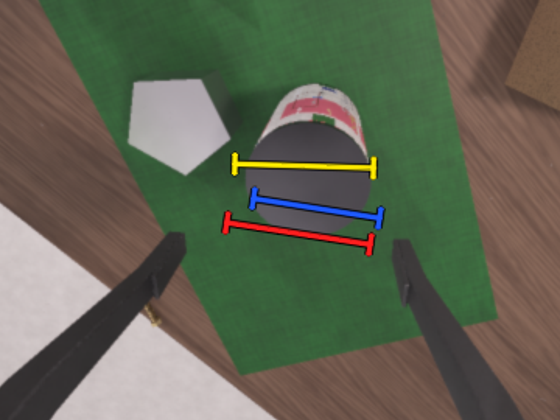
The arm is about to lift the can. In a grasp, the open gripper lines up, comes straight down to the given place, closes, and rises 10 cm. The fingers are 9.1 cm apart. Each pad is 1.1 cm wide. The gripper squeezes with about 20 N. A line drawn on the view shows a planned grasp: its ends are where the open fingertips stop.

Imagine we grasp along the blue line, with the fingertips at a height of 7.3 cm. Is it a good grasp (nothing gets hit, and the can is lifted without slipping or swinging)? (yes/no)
no
